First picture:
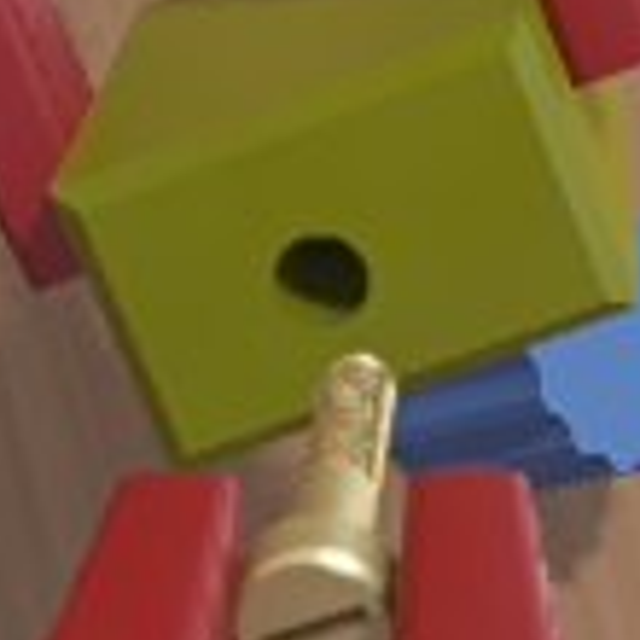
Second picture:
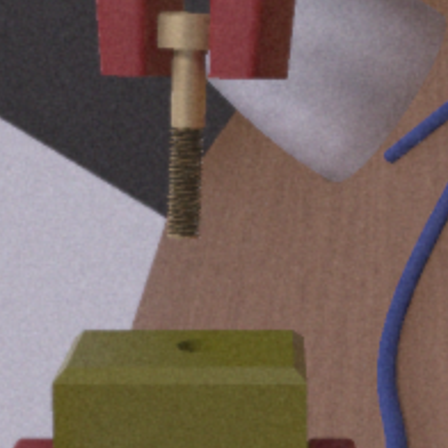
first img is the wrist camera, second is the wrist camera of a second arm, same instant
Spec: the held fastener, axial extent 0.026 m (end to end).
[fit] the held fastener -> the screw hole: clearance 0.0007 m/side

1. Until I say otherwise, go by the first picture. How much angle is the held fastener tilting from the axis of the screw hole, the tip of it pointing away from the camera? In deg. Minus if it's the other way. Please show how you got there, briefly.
Tip at (357, 389)
20 mm back along its center line: (324, 571)
If it were straight, that would be at (333, 542)
The difference has a component of 30.0 px further from the camera
At about 20.4 px/mm, that's 30.0 / 20.4 = 1.5 mm
Its tail end leans asin(1.5 / 20) = 4° that way, so its tip points nearer to the camera
=> -4
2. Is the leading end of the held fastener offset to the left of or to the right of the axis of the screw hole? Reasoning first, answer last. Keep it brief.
Tip at (357, 389), screw hole at (321, 281)
Gap along the axis ≈ 12.5 mm
Pushed straight in, it lands at (369, 310)
Its miss has a component of 53.1 px to the right
Scale that way ≈ 18.21 px/mm
Offset = 53.1 / 18.21 = 2.9 mm
=> Right
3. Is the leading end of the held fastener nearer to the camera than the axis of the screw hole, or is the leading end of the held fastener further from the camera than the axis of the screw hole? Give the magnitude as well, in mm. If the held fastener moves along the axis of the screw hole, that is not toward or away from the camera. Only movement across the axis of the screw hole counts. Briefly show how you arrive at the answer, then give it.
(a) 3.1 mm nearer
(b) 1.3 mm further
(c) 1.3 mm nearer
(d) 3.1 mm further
The first picture: tip at (357, 389), screw hole at (321, 281)
The second picture: tip at (183, 236), screw hole at (199, 345)
Let g be the gap along the axis, d the offset away from the first picture's camera, and s the offset to the right in the first picture
s ≈ 2.9 mm
In the first picture it looks 5.1 mm out along the axis: 0.32 g + 0.95 d - 0.02 s = 5.1
In the second picture it looks 12.7 mm out along the axis: 0.96 g + 0.24 d + 0.17 s = 12.7
Solving: g = 12.4 mm, d = 1.3 mm
=> b
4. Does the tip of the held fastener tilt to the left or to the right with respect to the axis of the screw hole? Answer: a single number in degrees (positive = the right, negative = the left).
1
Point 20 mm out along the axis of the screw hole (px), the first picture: (294, 410)
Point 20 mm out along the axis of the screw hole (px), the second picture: (197, 176)
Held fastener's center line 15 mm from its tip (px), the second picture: (188, 107)
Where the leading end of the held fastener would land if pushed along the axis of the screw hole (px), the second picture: (185, 339)
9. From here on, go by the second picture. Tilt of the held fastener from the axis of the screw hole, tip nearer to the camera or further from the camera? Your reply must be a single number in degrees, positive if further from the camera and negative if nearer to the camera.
-3
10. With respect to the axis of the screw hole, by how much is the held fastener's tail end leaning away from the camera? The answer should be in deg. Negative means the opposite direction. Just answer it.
3
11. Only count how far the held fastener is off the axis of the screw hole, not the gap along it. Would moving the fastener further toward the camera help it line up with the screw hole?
Yes
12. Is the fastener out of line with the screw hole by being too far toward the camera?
No
